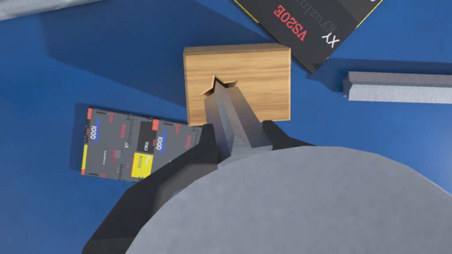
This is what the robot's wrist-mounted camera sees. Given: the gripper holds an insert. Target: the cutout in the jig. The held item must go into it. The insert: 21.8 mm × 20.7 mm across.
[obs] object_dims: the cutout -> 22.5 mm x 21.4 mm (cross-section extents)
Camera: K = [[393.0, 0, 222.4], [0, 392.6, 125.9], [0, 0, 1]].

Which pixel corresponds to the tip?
[222, 98]
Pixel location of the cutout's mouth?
[221, 93]
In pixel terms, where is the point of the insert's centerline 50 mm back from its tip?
[230, 119]
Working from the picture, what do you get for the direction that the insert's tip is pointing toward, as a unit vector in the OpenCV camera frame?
[-0.07, -0.27, 0.96]
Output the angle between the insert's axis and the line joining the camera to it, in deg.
12°
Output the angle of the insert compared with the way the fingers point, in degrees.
0°
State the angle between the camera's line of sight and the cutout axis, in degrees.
11°
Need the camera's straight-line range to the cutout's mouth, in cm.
25.2 cm
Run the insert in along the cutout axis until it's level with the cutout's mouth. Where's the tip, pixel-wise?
[221, 93]
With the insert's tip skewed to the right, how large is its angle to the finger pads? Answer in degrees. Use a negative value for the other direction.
0
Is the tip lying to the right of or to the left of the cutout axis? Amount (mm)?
0.0 mm
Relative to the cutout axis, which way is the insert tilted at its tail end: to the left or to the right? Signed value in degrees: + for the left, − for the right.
0
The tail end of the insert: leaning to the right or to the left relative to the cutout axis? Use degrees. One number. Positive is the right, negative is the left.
0
